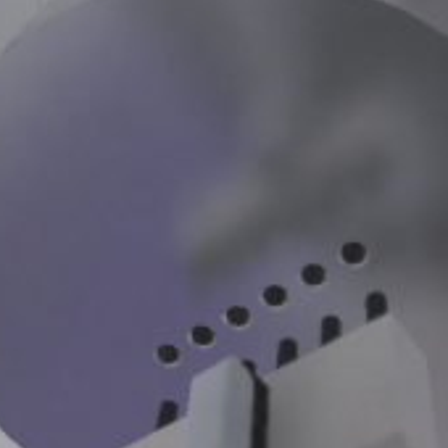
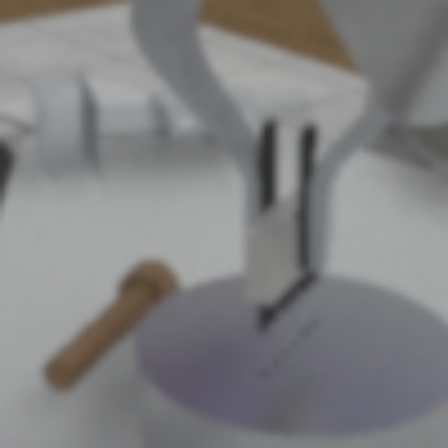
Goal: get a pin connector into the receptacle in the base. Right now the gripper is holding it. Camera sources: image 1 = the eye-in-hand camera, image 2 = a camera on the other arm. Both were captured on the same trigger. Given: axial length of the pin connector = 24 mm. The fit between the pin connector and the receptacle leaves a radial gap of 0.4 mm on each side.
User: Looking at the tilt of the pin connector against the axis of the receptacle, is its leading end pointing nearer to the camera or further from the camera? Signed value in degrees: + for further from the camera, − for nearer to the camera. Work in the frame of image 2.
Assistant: -1
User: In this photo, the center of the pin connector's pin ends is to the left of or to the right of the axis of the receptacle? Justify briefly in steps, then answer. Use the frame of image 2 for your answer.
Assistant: Leading end at (288, 305), receptacle at (290, 346)
Gap along the axis ≈ 11.6 mm
Pushed straight in, it lands at (286, 351)
Its miss has a component of 3.9 px to the left
Scale that way ≈ 4.56 px/mm
Offset = 3.9 / 4.56 = 0.9 mm
So: Left
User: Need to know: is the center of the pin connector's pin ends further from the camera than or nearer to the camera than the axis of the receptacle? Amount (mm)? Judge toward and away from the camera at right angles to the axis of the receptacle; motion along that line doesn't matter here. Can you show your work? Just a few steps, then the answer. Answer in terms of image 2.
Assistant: Image 2: leading end at (288, 305), receptacle at (290, 346)
Image 1: leading end at (266, 356), receptacle at (256, 307)
Let g be the gap along the axis, d the offset away from image 2's camera, and s the offset to the right in image 2
s ≈ -0.8 mm
In image 2 it looks 8.7 mm out along the axis: 0.87 g + 0.5 d = 8.7
In image 1 it looks 4.7 mm out along the axis: 0.55 g + 0.76 d - 0.35 s = 4.7
Solving: g = 11.4 mm, d = -2.4 mm
So: 2.4 mm nearer
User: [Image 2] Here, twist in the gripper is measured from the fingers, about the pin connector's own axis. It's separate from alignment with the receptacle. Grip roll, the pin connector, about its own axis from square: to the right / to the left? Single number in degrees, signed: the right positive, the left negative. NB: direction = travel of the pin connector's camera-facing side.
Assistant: -1
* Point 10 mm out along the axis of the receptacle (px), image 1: (248, 360)
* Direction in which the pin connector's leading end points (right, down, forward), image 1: [0.09, -0.61, 0.79]
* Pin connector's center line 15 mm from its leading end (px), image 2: (290, 241)
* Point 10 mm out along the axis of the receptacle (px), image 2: (292, 306)
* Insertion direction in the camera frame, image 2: [0.01, 0.88, 0.48]
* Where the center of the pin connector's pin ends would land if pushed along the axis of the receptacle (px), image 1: (274, 295)
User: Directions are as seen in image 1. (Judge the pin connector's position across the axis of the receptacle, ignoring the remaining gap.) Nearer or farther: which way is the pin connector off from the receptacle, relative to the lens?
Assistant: Nearer
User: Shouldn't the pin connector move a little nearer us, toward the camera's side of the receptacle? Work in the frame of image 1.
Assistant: No
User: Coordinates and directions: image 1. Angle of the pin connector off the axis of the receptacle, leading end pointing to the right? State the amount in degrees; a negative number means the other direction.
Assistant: -1
